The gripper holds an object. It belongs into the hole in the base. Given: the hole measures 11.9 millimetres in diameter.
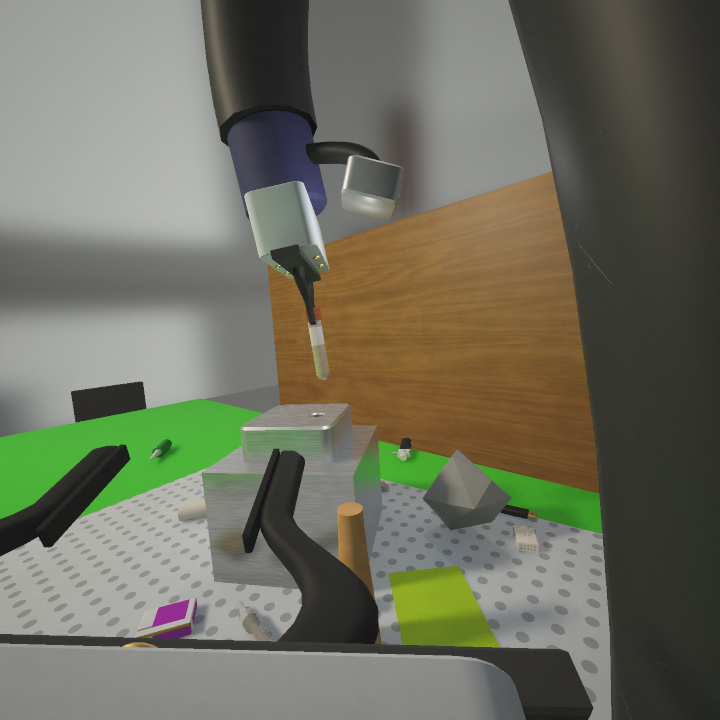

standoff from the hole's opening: 30.0 mm
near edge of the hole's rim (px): [316, 416]
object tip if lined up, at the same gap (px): [313, 379]
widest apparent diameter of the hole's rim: 14 px
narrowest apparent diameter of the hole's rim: 3 px

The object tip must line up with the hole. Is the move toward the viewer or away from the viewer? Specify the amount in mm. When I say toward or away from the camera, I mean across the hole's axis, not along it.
Unclear from this view: probably between 8.0 mm toward and 7.0 mm away. A closer look or another angle would help.
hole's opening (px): [316, 414]
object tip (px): [324, 379]
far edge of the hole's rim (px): [316, 413]
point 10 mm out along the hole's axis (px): [315, 403]
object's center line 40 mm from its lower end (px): [316, 331]
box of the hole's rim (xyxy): [309, 413, 323, 416]
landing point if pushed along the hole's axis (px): [326, 414]
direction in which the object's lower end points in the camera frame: [0.16, 0.98, 0.10]
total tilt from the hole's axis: 5°
